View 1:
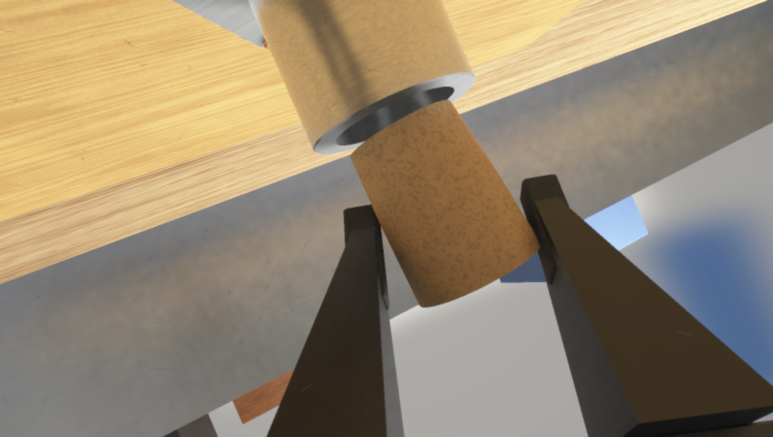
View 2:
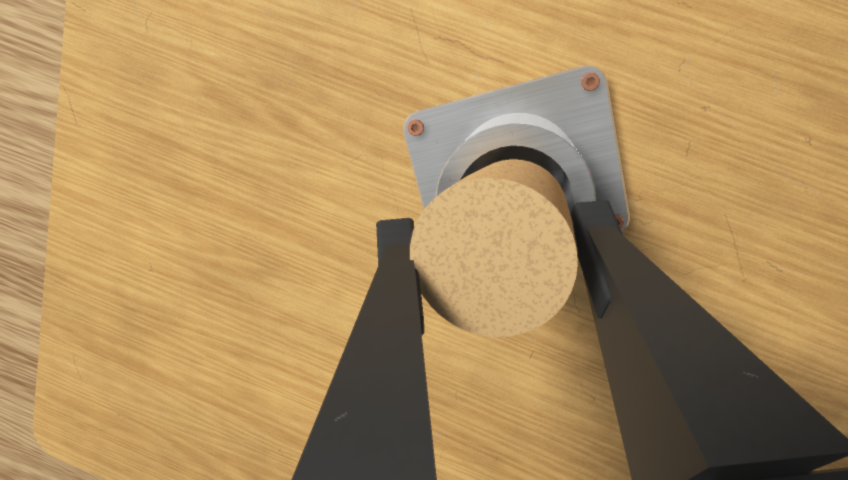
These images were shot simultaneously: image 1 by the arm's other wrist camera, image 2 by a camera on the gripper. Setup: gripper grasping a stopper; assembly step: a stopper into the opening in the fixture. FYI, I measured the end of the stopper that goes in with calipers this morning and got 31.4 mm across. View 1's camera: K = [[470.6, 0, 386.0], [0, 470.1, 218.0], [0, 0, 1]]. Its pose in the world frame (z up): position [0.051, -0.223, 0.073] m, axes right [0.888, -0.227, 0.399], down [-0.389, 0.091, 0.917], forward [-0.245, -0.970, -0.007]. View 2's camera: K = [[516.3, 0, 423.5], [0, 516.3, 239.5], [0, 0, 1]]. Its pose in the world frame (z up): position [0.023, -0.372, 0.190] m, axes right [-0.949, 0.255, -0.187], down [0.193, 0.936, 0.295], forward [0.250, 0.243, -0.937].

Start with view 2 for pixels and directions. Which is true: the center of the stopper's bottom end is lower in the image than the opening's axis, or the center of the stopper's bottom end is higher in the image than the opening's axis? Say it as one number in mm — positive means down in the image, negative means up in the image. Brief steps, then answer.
Leading end at (513, 211), opening at (513, 204)
Gap along the axis ≈ 3.7 mm
Pushed straight in, it lands at (513, 208)
Its miss has a component of 4.0 px down in the image
Scale that way ≈ 3.53 px/mm
Offset = 4.0 / 3.53 = 1.1 mm
Final answer: 1.1
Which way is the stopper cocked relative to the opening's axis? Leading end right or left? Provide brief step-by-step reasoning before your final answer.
Leading end at (513, 211)
30 mm back along its center line: (497, 245)
If it were straight, that would be at (509, 245)
The difference has a component of 12.3 px left
At about 4.68 px/mm, that's 12.3 / 4.68 = 2.6 mm
Its rear end leans asin(2.6 / 30) = 5° that way, so its leading end points right
Final answer: right
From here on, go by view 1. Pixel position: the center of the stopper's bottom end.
(400, 130)
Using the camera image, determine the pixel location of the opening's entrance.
(394, 118)
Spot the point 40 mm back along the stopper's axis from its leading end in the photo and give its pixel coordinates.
(477, 271)
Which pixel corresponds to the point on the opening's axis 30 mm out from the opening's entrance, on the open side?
(442, 227)
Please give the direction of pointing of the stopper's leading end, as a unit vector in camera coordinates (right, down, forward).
[-0.48, -0.88, 0.01]
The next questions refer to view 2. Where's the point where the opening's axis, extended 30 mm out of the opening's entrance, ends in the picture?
(509, 235)
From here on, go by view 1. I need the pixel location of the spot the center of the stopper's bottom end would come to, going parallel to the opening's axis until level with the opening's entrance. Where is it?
(394, 117)
